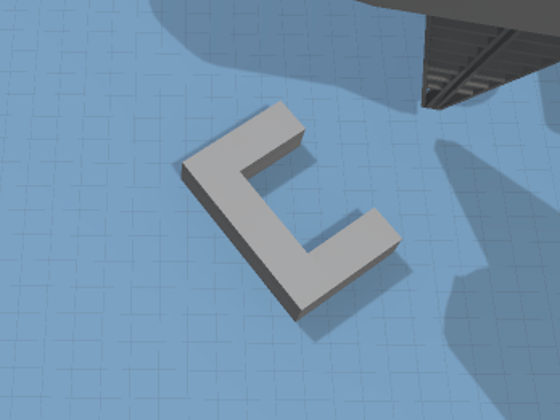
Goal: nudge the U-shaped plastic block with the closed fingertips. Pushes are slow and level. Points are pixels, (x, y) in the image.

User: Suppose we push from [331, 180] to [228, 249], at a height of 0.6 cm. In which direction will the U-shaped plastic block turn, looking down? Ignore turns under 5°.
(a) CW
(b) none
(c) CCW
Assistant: b
